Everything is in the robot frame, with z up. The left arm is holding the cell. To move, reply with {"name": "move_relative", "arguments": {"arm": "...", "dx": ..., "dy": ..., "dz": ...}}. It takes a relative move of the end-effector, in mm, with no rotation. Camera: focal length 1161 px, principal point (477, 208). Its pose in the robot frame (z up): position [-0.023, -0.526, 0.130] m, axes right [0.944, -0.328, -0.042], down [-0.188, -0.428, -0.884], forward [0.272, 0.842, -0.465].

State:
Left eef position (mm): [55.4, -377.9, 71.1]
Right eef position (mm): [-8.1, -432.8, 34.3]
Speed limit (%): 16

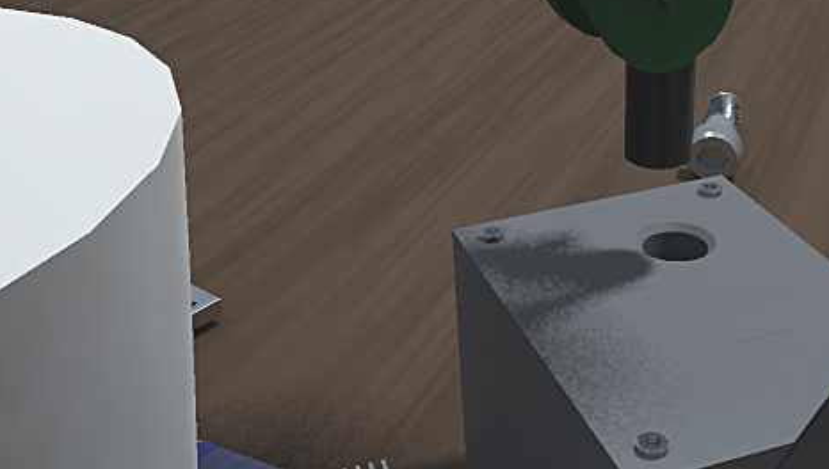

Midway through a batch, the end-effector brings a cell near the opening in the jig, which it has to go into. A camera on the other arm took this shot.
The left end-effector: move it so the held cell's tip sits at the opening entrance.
{"name": "move_relative", "arguments": {"arm": "left", "dx": 6.1, "dy": 4.4, "dz": -18.5}}
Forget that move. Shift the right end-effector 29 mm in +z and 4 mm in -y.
{"name": "move_relative", "arguments": {"arm": "right", "dx": 0.0, "dy": -4.0, "dz": 29.0}}
